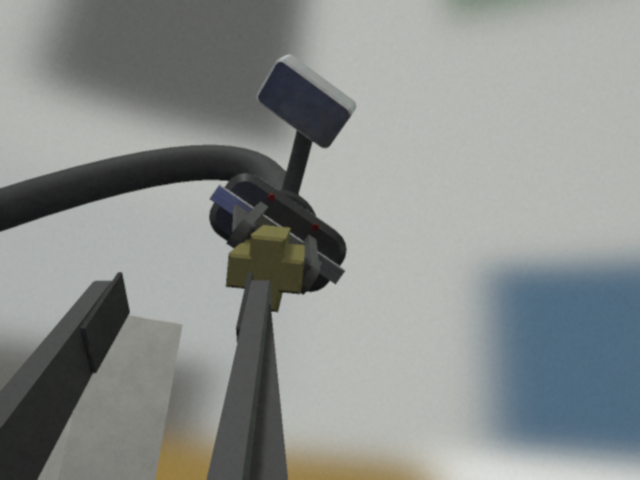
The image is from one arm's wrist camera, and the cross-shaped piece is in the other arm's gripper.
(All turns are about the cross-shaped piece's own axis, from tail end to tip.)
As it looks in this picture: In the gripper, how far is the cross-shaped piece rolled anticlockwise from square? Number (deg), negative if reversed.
29
